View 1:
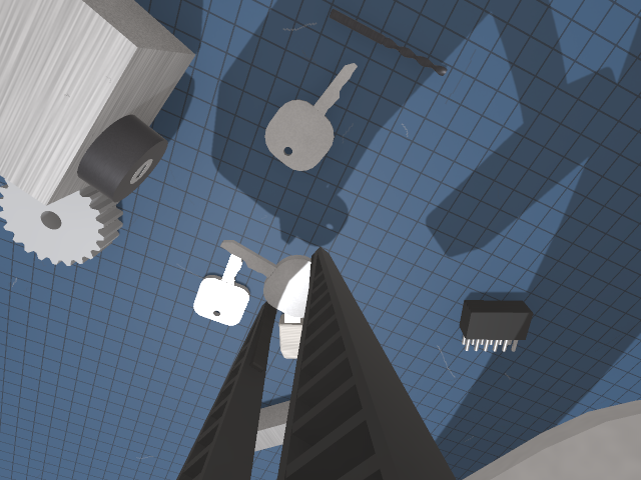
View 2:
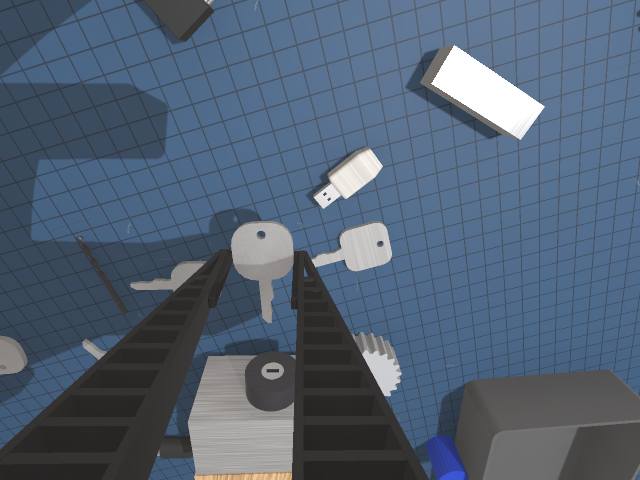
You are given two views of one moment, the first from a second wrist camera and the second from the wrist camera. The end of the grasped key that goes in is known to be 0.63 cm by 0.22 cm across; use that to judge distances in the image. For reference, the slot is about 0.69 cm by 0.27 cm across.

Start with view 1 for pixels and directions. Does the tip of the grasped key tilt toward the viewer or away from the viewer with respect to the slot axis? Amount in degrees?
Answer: 3° toward

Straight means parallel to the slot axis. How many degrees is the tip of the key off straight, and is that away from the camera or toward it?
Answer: 3°, toward the camera

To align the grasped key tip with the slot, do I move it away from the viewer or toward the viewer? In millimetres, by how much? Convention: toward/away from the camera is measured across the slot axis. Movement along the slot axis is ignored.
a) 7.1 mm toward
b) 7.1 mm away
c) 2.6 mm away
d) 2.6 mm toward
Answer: b

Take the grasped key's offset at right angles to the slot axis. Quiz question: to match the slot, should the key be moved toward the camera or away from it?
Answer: Away from it

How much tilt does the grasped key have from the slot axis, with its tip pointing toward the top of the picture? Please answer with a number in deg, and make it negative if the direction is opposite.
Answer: -7

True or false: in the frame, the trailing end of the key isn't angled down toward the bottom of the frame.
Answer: True

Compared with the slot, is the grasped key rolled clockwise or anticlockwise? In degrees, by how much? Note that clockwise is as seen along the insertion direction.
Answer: 1° clockwise
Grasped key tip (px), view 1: (222, 243)
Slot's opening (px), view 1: (141, 171)
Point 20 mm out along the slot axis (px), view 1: (186, 204)
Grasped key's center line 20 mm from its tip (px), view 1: (265, 268)
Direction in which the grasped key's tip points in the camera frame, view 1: [-0.79, -0.51, -0.33]
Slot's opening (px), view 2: (272, 370)
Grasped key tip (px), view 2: (269, 321)
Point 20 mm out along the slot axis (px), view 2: (272, 342)
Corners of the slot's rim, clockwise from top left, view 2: (266, 369), (279, 368), (278, 372), (266, 372)
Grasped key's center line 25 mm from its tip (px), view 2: (265, 275)
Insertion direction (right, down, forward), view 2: [-0.04, 0.91, 0.42]
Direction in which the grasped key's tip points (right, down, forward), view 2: [0.04, 0.94, 0.33]
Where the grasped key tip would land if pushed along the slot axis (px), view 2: (271, 382)
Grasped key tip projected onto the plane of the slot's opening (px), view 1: (131, 176)

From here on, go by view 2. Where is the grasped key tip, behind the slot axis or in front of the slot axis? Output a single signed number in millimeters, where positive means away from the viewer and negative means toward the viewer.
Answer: -8.0

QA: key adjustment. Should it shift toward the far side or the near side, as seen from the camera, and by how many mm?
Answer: Far side, 8.0 mm
